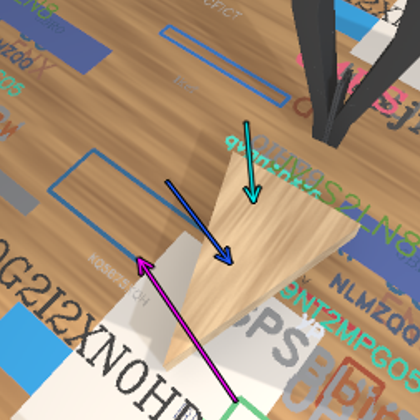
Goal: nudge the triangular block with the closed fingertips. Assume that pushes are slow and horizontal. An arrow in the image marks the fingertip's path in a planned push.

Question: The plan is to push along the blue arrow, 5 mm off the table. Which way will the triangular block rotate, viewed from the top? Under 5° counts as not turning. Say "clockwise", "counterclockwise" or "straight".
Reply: counterclockwise
